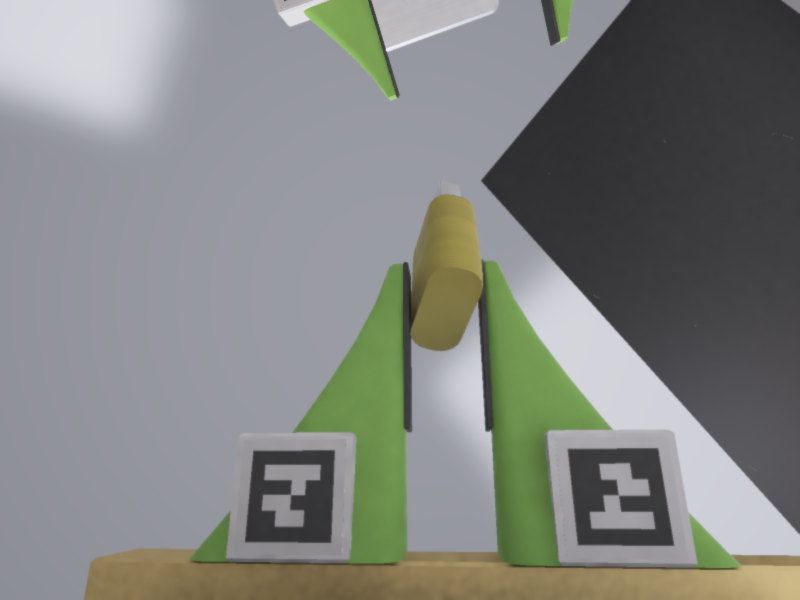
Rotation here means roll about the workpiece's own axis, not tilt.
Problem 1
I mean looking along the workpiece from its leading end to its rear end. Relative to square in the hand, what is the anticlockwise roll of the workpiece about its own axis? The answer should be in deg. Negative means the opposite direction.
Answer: 18.4
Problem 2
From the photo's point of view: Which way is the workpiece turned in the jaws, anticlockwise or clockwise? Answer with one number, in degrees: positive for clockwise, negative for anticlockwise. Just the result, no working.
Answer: 18.4
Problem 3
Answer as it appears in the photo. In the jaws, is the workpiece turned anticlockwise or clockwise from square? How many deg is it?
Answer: clockwise, 18.4°
